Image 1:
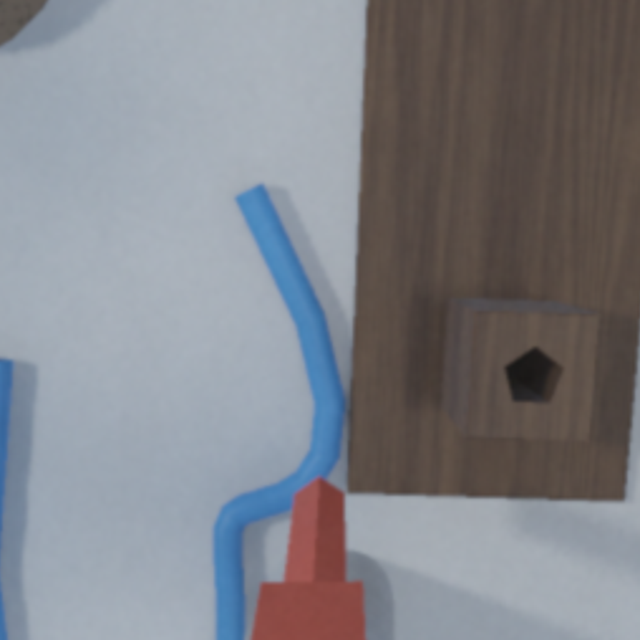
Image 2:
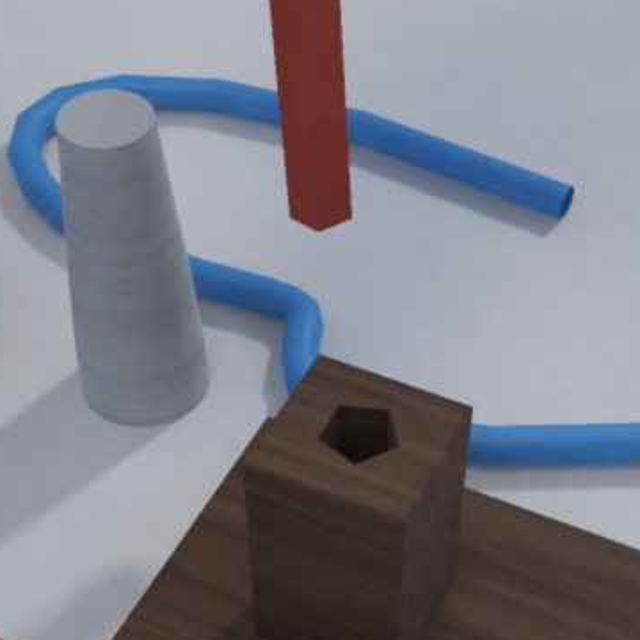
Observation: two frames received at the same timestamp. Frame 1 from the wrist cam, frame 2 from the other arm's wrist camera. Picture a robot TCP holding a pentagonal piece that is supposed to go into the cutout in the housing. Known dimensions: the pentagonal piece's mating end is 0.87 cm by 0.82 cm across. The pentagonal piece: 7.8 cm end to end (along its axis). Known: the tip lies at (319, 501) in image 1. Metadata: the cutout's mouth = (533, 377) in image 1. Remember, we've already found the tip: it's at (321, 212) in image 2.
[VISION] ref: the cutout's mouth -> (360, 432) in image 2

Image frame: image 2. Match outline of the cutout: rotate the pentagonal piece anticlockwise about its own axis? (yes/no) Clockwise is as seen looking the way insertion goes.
no
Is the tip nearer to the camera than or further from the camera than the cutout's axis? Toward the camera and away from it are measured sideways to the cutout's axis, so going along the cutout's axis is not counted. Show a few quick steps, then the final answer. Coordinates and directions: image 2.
Image 2: tip at (321, 212), cutout at (360, 432)
Image 1: tip at (319, 501), cutout at (533, 377)
Let g be the gap along the axis, d the offset away from image 2's camera, and s the offset to the right in image 2
s ≈ -5.0 mm
In image 2 it looks 30.2 mm out along the axis: 0.68 g + 0.74 d + 0.02 s = 30.2
In image 1 it looks 36.5 mm across the axis (down is positive): 0.83 d - 0.56 s = 36.5
Solving: g = 0.4 mm, d = 40.6 mm
Answer: further
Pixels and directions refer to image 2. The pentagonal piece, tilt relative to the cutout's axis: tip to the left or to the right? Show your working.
Tip at (321, 212)
20 mm back along its center line: (312, 80)
If it were straight, that would be at (320, 85)
The difference has a component of 8.6 px to the left
At about 7.87 px/mm, that's 8.6 / 7.87 = 1.1 mm
Its tail end leans asin(1.1 / 20) = 3° that way, so its tip points to the right
Answer: right
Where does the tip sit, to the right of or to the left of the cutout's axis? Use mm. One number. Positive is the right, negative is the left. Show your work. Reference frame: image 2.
Tip at (321, 212), cutout at (360, 432)
Gap along the axis ≈ 0.5 mm
Pushed straight in, it lands at (321, 215)
Its miss has a component of 38.8 px to the left
Scale that way ≈ 7.71 px/mm
Offset = 38.8 / 7.71 = 5.0 mm
Answer: -5.0
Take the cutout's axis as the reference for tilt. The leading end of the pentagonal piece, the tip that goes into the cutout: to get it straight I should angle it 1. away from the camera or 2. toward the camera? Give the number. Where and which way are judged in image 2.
1
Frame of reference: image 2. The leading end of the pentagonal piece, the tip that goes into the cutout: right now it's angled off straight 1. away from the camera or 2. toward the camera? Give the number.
2
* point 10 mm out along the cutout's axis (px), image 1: (545, 384)
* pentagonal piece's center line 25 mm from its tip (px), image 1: (317, 550)
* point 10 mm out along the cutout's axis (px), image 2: (361, 373)
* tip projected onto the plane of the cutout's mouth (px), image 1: (319, 500)
